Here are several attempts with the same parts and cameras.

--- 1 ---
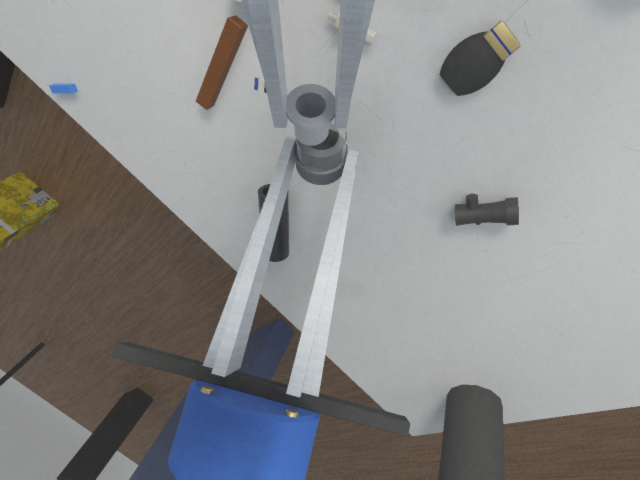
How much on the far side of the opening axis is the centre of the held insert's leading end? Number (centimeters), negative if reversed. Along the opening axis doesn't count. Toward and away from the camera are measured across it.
0.1
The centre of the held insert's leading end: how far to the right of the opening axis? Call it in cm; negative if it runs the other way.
-0.5
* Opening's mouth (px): (321, 135)
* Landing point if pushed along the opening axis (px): (311, 133)
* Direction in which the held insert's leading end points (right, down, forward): [-0.01, 0.32, 0.95]
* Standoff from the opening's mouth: 0.3 cm

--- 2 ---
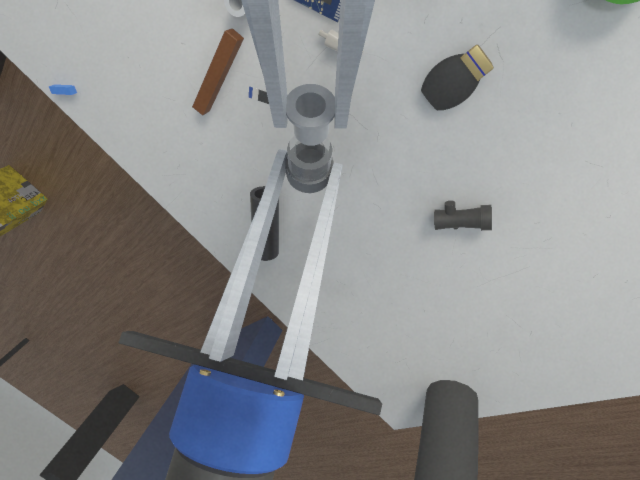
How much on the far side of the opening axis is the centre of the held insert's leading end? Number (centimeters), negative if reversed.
-0.5
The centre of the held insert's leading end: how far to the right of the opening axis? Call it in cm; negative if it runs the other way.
0.0
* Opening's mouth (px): (309, 149)
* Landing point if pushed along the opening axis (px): (310, 159)
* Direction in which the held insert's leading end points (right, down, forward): [-0.01, 0.32, 0.95]
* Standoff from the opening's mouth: 2.4 cm

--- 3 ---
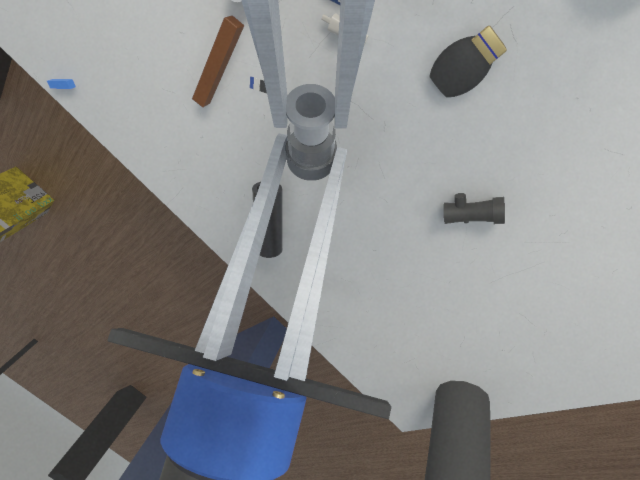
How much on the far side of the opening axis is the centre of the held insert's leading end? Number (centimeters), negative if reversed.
-0.6
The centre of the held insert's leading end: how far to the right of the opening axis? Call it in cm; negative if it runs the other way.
0.0
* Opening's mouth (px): (311, 132)
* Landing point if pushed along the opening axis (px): (311, 142)
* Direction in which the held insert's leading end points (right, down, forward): [-0.01, 0.32, 0.95]
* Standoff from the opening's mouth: 1.0 cm

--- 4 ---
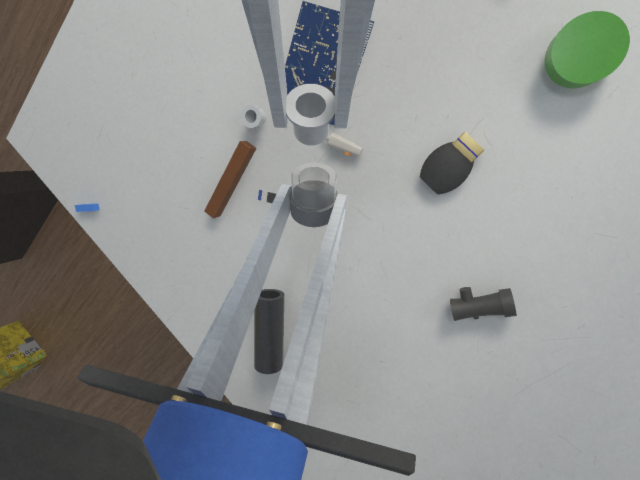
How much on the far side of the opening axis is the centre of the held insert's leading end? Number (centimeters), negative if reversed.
-0.5
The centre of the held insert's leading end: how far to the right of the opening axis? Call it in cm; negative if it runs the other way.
-0.1
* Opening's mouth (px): (313, 176)
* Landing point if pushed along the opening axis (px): (311, 182)
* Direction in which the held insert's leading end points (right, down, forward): [-0.01, 0.32, 0.95]
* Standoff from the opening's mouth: 2.9 cm

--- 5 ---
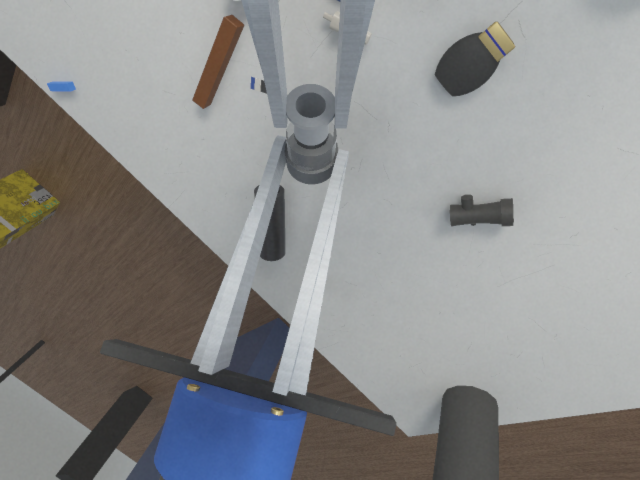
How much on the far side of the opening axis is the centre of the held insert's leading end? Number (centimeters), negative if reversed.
0.0
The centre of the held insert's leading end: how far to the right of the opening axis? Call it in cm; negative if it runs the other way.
0.0
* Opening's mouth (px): (311, 134)
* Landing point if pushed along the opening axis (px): (311, 134)
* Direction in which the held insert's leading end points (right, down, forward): [-0.01, 0.32, 0.95]
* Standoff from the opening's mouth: 0.3 cm
